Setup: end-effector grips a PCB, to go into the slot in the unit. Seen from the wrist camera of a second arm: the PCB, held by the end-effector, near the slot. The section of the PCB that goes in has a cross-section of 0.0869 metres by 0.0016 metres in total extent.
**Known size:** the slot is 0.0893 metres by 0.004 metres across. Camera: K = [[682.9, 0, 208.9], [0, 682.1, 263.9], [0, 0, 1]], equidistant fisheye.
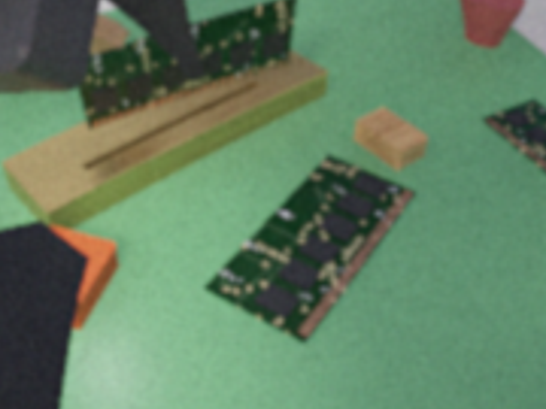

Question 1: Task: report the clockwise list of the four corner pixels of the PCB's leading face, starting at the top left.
x=93, y=125, x=282, y=63, x=284, y=66, x=94, y=128

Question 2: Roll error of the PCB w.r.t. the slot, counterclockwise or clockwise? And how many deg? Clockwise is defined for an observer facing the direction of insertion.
clockwise, 17 degrees

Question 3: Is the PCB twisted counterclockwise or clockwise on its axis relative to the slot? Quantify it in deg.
clockwise, 17 degrees

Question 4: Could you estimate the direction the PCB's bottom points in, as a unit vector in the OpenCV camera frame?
[0.01, 0.40, 0.92]

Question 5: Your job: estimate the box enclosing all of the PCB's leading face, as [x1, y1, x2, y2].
[93, 63, 284, 128]

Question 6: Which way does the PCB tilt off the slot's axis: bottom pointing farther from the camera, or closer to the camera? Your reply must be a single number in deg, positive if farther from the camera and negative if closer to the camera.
+18

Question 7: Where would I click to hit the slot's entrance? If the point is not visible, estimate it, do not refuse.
x=177, y=121

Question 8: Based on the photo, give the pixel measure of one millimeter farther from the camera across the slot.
1.4

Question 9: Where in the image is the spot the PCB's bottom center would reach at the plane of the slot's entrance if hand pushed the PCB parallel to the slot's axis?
x=192, y=115

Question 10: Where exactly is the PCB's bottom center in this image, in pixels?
x=191, y=93

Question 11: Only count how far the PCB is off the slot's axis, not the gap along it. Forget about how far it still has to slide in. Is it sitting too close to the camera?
No

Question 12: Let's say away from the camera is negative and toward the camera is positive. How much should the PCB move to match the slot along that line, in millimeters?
+3.6 mm

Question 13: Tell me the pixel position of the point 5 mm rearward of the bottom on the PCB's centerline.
x=190, y=86
